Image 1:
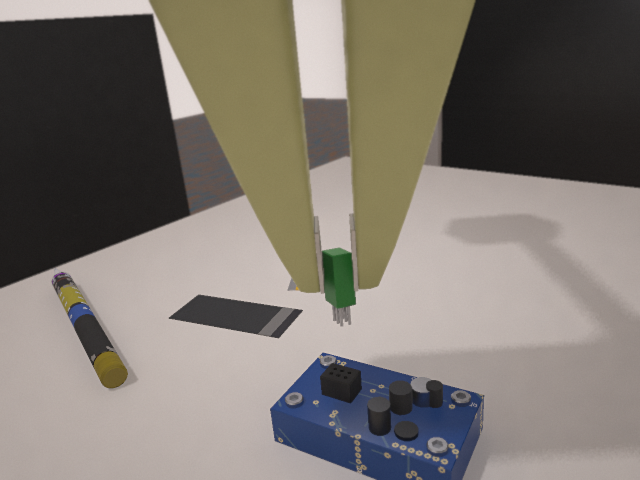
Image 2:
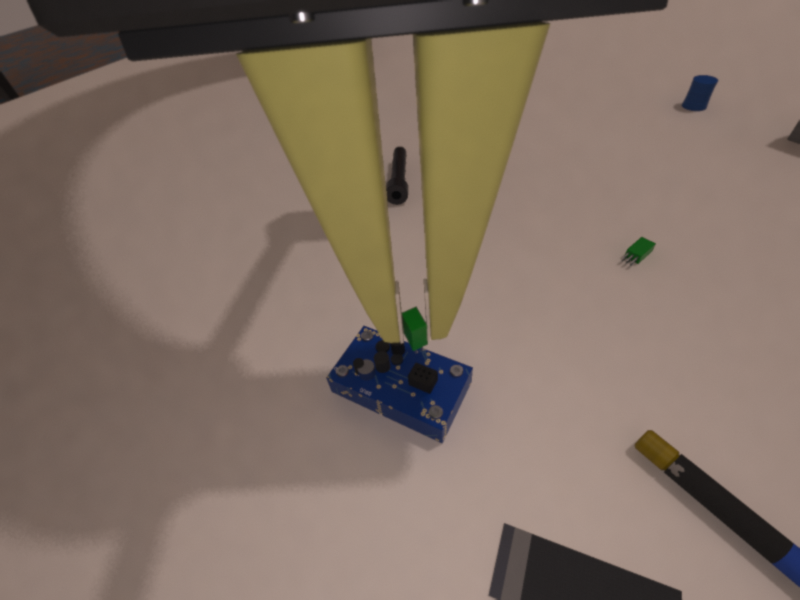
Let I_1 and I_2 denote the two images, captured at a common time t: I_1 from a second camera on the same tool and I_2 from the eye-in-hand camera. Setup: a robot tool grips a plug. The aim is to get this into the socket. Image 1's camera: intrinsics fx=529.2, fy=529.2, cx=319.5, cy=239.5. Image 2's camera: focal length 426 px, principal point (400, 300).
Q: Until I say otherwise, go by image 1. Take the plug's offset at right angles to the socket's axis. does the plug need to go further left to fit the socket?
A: yes
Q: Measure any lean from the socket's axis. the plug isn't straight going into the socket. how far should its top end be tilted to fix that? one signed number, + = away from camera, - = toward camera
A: -10°
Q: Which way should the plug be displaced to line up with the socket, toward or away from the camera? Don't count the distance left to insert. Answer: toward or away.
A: away
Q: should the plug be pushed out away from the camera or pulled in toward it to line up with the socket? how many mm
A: pushed out away from the camera, 1.0 mm
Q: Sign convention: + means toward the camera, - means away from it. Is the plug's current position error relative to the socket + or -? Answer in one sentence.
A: The error is +.
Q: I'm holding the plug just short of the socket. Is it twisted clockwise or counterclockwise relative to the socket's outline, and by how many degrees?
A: Clockwise, 37 degrees.
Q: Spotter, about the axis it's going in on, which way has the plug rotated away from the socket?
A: Clockwise
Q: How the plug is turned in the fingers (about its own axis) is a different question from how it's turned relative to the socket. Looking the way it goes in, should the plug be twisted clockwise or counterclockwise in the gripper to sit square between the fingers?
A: It should be twisted clockwise in the gripper.
